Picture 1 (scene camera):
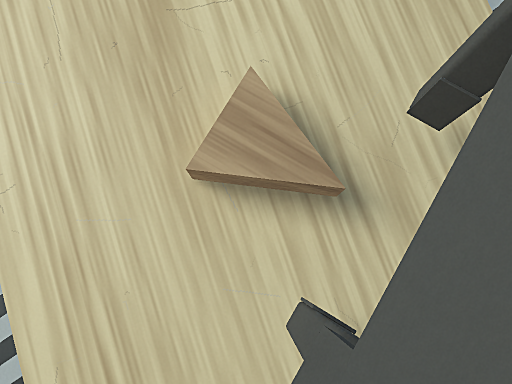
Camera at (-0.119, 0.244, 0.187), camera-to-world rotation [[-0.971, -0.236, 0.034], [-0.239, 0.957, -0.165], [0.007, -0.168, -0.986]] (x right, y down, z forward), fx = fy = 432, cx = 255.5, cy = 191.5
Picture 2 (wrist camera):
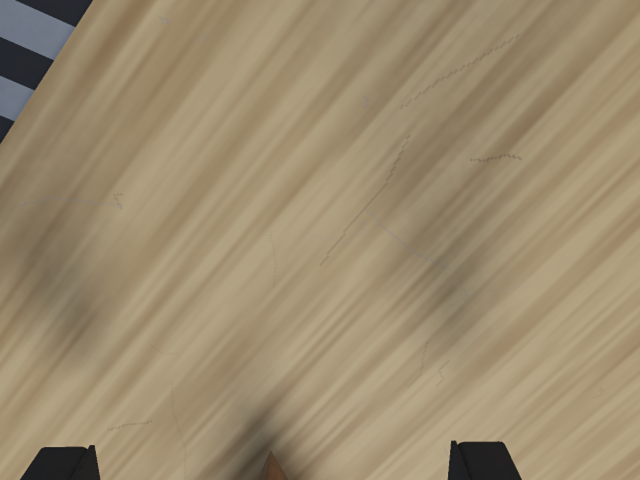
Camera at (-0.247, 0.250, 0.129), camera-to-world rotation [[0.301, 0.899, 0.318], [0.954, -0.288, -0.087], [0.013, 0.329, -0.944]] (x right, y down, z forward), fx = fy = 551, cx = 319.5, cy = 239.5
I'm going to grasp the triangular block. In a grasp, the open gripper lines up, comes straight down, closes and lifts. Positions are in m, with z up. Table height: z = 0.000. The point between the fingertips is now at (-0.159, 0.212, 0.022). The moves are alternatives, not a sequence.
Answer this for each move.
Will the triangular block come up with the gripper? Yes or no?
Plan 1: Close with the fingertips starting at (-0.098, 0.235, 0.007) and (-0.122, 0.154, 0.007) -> Yes
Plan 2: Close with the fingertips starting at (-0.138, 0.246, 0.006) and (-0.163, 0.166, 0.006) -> Yes
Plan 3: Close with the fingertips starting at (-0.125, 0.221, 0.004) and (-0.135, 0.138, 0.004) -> Yes
